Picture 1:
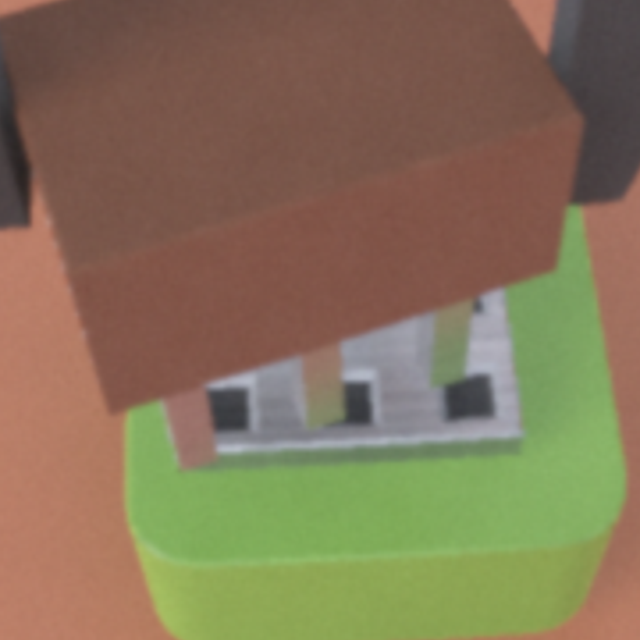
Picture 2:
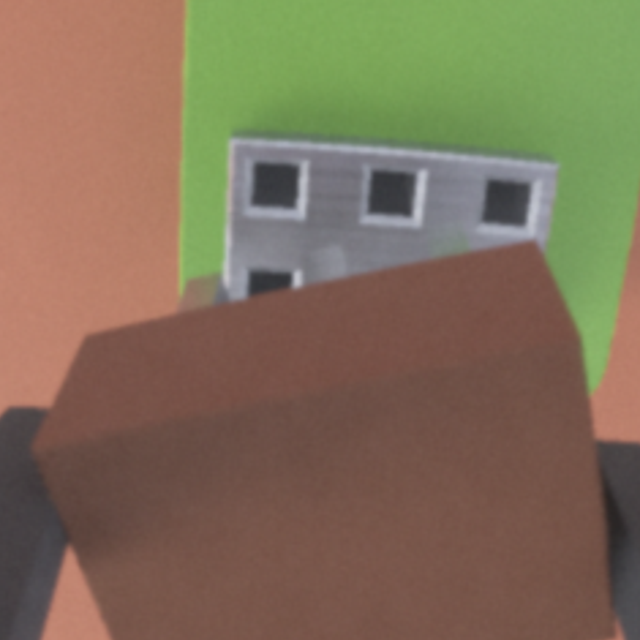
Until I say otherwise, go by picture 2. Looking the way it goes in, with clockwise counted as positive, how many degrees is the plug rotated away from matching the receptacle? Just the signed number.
-17
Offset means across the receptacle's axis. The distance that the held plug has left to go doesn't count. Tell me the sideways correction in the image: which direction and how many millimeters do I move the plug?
Right, 5.5 mm
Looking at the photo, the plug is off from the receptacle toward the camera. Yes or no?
No
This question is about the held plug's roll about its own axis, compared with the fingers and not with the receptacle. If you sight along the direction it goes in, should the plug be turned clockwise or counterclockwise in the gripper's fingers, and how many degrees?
Clockwise, 17 degrees
